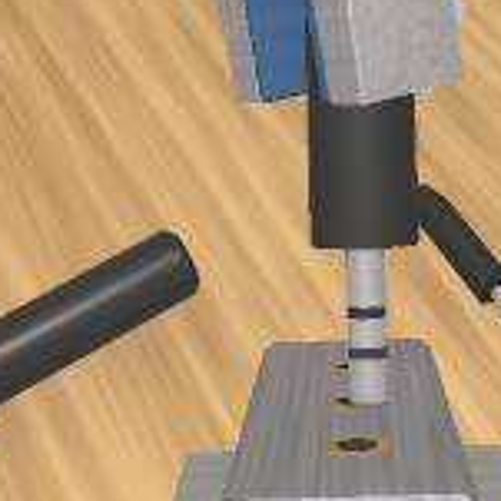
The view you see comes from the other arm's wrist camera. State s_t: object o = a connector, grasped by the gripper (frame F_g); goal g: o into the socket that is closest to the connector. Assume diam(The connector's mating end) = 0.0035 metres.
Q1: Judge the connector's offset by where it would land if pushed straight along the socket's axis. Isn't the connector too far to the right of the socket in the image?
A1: Yes
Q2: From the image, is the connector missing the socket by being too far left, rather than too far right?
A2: No
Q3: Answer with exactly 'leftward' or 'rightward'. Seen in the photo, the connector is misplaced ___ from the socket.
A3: rightward
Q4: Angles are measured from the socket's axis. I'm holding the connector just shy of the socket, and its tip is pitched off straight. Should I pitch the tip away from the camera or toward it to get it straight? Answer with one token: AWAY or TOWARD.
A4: AWAY
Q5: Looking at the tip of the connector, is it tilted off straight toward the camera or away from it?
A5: Toward
